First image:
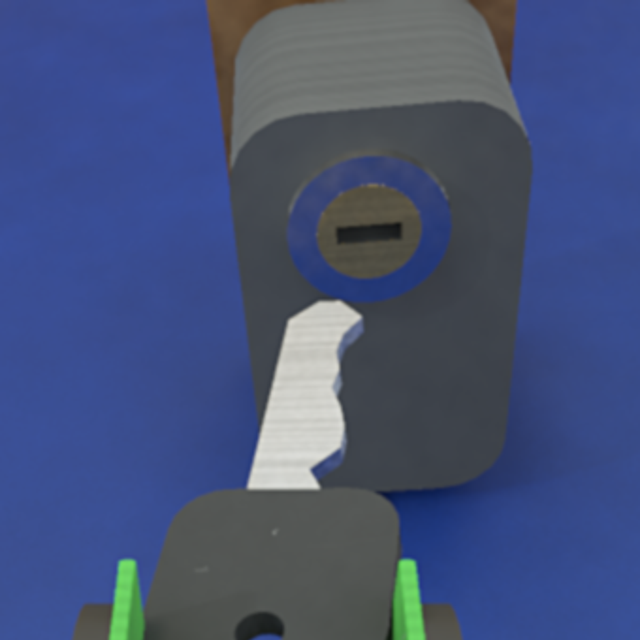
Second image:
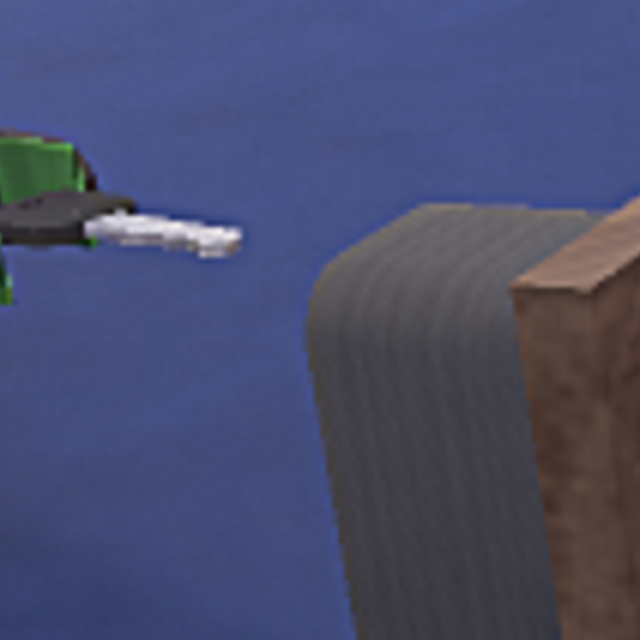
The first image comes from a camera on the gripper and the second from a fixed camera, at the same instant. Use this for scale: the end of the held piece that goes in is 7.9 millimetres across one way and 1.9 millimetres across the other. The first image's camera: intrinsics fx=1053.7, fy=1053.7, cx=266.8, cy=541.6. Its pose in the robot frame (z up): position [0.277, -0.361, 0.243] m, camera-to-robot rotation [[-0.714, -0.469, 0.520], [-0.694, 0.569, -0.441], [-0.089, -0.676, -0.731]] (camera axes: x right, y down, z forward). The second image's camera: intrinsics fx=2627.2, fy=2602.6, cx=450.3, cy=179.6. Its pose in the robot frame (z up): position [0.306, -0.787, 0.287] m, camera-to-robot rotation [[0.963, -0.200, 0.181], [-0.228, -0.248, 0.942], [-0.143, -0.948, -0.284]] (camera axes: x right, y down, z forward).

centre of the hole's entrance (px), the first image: [368, 233]
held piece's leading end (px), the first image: [330, 309]
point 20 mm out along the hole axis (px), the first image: [379, 322]
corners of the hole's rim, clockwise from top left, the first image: [336, 227], [401, 221], [401, 239], [336, 244]
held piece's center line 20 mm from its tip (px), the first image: [305, 432]
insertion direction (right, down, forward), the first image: [0.00, -0.73, 0.68]
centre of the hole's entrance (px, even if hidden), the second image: [392, 336]
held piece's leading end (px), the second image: [232, 246]
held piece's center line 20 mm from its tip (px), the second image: [139, 231]
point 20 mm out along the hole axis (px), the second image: [274, 326]
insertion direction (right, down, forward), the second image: [0.83, 0.04, -0.55]
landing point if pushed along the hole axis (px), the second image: [406, 258]
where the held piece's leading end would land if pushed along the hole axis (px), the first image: [320, 171]

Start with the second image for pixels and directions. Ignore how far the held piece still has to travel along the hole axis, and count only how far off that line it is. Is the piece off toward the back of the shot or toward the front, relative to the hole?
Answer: Toward the back

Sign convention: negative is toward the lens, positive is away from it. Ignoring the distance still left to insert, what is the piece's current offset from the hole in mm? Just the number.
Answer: 2

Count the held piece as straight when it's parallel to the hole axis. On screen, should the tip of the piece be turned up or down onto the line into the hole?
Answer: up

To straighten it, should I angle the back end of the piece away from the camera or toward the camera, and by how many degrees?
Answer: Toward the camera, 8 degrees

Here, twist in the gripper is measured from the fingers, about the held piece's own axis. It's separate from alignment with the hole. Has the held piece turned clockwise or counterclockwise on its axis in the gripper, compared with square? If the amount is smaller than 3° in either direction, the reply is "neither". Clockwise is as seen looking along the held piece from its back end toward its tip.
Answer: counterclockwise
